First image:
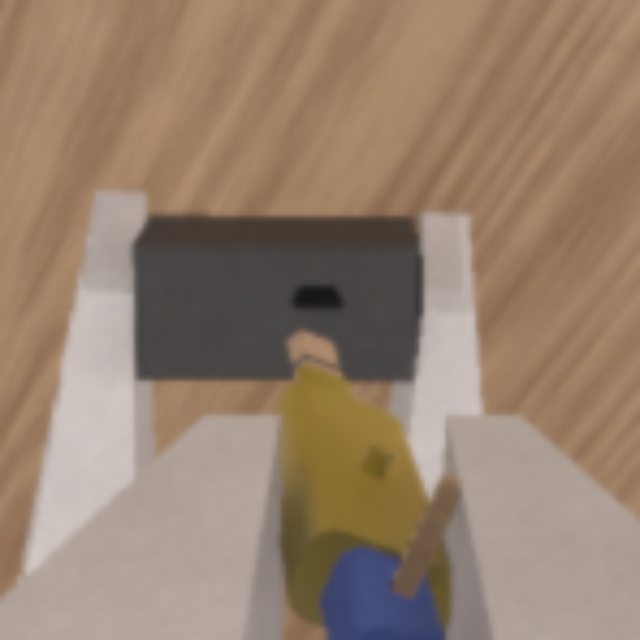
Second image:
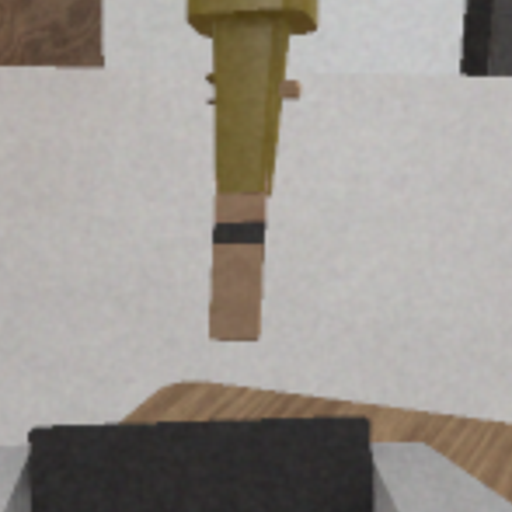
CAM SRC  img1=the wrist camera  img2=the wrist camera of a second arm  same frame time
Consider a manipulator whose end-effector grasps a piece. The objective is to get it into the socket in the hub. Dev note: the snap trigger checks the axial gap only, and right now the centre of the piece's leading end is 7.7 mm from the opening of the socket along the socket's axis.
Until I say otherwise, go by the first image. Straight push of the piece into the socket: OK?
No. Tilt the piece's tail end 5.0° left, pivoting on its leading end. Twist it 23.3° counterclockwise, as seen from its tail end. Shift the piece 3.0 mm up in the image. Then push it straight in.

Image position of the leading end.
[312, 343]

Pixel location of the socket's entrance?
[317, 297]

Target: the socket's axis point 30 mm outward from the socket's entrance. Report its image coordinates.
[310, 371]

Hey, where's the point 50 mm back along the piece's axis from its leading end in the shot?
[357, 524]

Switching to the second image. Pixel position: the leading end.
[236, 340]

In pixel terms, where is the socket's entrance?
[240, 428]

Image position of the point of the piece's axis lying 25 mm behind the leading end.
[249, 65]

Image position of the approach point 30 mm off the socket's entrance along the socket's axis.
[226, 107]

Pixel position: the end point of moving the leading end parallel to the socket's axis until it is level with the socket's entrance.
[239, 425]

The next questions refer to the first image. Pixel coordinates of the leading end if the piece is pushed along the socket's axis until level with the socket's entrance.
[314, 325]
